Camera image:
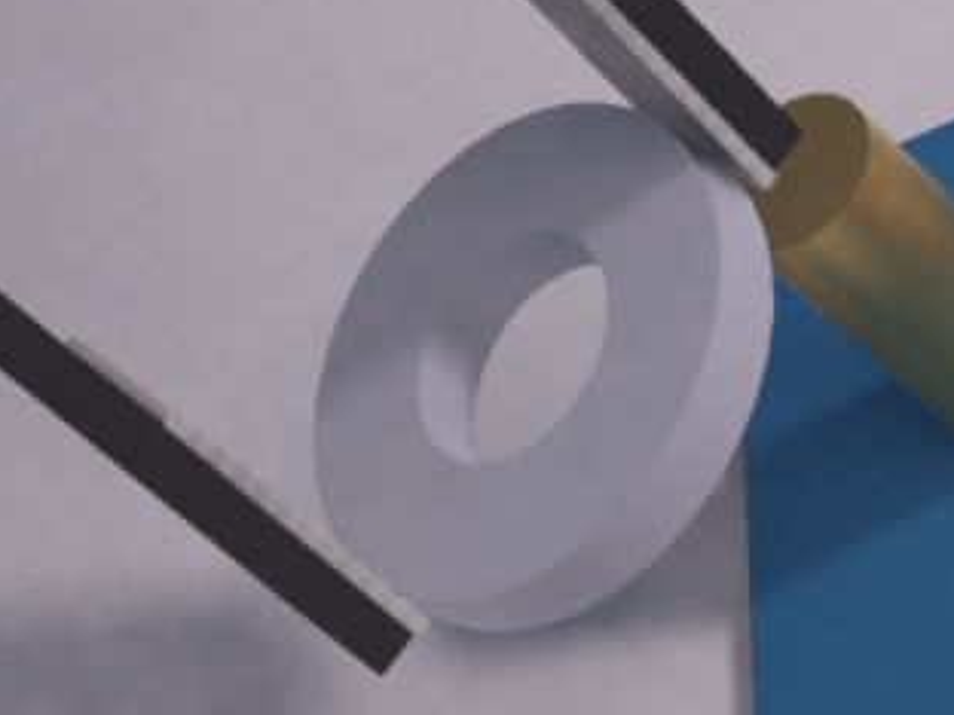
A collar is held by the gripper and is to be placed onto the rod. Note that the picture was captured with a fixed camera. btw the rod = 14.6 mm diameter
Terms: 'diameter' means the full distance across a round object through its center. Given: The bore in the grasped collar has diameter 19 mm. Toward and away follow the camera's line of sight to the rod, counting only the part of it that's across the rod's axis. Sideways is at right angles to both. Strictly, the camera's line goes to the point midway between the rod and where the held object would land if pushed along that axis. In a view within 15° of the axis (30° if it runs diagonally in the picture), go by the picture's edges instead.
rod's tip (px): (794, 170)
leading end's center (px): (567, 378)
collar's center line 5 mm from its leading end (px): (526, 353)
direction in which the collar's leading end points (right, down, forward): [0.59, 0.50, 0.64]
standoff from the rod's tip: 11.4 mm
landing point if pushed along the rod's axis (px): (650, 445)
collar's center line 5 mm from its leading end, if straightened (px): (530, 347)
